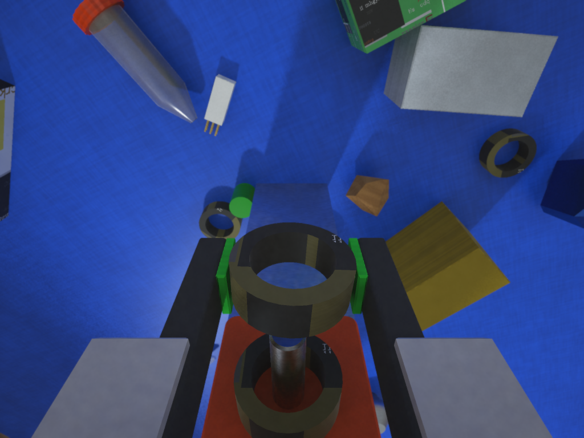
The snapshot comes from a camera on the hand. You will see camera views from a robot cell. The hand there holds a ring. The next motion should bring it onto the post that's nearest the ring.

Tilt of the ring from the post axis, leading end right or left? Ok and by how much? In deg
2.6° left
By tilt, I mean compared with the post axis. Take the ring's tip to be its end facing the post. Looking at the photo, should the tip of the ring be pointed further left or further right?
It should be pointed further right.
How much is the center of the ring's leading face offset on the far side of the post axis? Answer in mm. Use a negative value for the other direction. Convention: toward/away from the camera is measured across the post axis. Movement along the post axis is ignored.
7.9
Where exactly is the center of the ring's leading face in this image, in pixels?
(291, 288)
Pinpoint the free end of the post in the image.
(287, 332)
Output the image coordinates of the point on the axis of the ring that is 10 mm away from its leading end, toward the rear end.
(292, 260)
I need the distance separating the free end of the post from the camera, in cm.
8.9 cm
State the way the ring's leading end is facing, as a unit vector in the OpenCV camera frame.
[-0.04, 0.84, 0.54]
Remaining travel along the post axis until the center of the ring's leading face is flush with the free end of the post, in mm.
8.0 mm
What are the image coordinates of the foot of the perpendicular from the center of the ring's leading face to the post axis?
(287, 312)
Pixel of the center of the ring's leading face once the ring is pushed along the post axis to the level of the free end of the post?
(291, 309)
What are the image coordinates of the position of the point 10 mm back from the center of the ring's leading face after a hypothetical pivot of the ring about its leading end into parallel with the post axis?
(291, 260)
